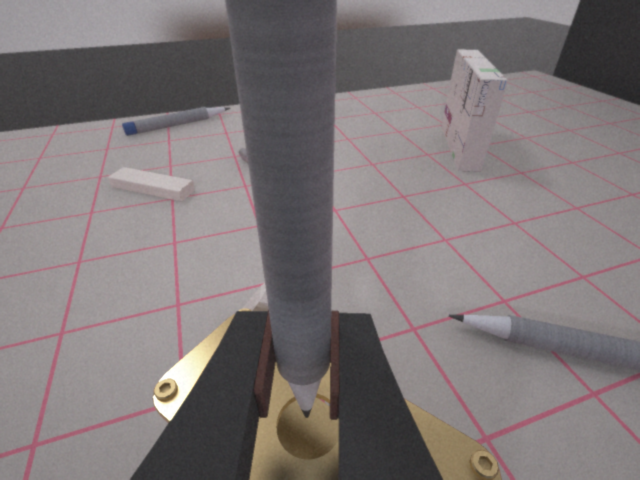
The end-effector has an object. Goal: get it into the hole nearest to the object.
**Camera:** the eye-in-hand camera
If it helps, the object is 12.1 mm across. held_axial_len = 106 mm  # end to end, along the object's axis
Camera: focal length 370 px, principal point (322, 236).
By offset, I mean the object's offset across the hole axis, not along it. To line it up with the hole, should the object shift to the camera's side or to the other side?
the other side
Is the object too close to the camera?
Yes.
